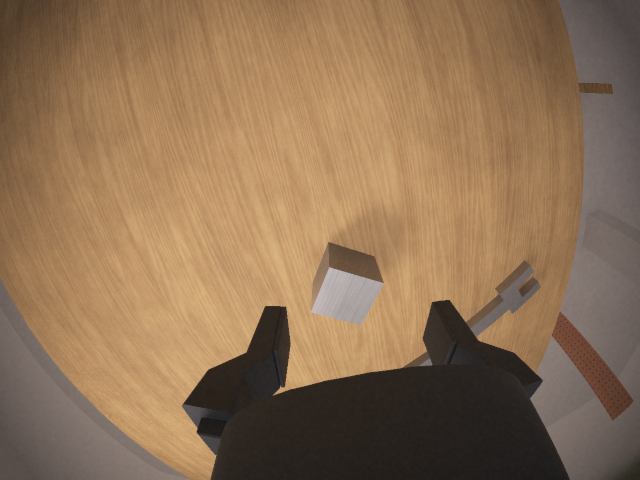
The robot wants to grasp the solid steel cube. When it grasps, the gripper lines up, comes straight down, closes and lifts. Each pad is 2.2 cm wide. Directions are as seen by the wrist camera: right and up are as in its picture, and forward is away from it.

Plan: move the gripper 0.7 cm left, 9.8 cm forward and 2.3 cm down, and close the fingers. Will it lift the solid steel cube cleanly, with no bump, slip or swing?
No.

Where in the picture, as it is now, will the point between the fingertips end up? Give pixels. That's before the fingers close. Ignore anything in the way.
(333, 315)

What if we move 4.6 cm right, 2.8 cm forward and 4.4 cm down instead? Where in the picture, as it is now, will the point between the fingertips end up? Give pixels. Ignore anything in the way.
(427, 375)

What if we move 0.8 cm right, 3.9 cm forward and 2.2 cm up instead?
(365, 264)
